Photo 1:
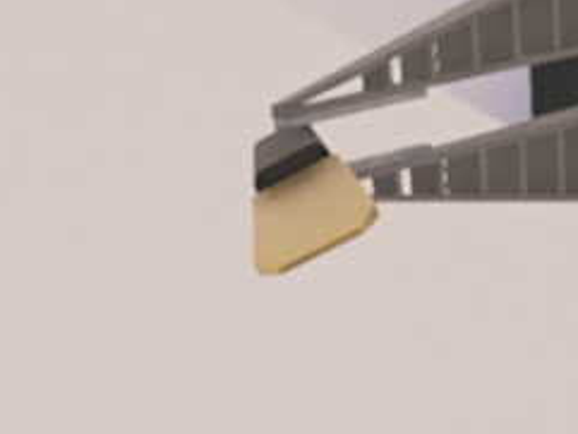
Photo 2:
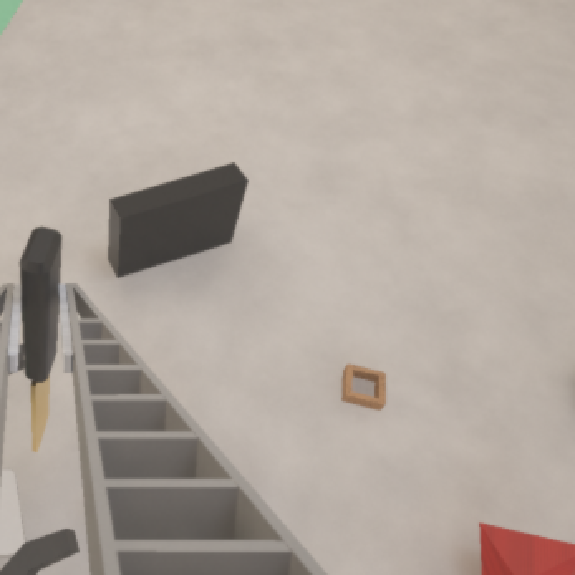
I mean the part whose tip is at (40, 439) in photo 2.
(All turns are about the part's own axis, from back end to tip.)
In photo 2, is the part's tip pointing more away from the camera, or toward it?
away
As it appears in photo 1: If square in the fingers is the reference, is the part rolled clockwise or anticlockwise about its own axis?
anticlockwise
